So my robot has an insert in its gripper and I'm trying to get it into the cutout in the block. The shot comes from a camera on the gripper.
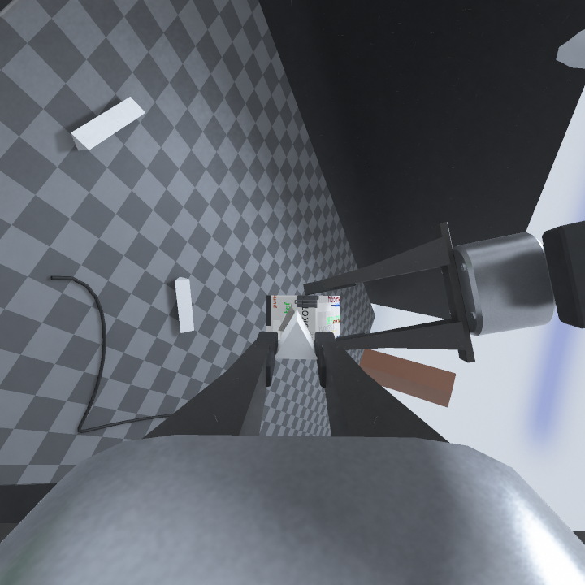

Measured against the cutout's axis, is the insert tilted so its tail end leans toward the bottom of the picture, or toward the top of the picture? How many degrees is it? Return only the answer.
Down, 6°

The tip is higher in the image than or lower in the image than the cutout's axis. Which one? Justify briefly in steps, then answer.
Tip at (296, 325), cutout at (290, 322)
Gap along the axis ≈ 13.7 mm
Pushed straight in, it lands at (305, 324)
Its miss has a component of 3.6 px toward the bottom of the picture
Scale that way ≈ 1.41 px/mm
Offset = 3.6 / 1.41 = 2.6 mm
So: Lower

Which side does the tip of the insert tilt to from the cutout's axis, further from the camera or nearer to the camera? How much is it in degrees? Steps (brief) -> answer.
Tip at (296, 325)
50 mm back along its center line: (296, 336)
If it were straight, that would be at (251, 333)
The difference has a component of 37.6 px nearer to the camera
At about 1.63 px/mm, that's 37.6 / 1.63 = 23.1 mm
Its tail end leans asin(23.1 / 50) = 28° that way, so its tip points further from the camera
So: Further, 28°

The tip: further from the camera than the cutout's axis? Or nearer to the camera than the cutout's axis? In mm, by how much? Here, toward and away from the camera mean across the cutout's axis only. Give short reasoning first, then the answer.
Tip at (296, 325), cutout at (290, 322)
Gap along the axis ≈ 13.7 mm
Pushed straight in, it lands at (305, 324)
Its miss has a component of 15.1 px nearer to the camera
Scale that way ≈ 1.24 px/mm
Offset = 15.1 / 1.24 = 12.2 mm
So: Nearer, 12.2 mm
